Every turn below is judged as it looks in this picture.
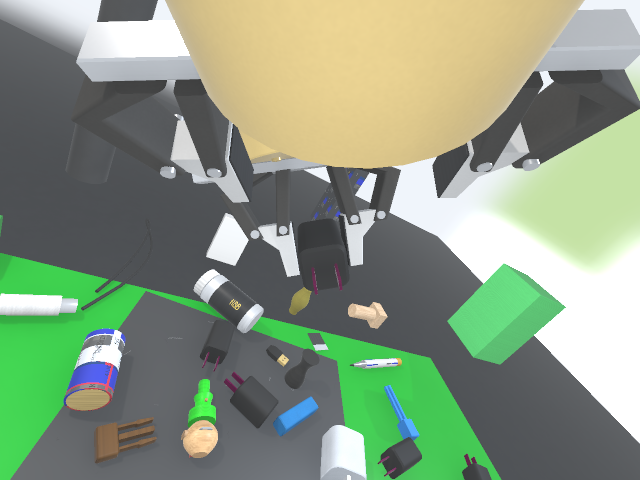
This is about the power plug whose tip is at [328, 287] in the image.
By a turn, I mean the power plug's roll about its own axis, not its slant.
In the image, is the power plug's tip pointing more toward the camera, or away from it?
toward
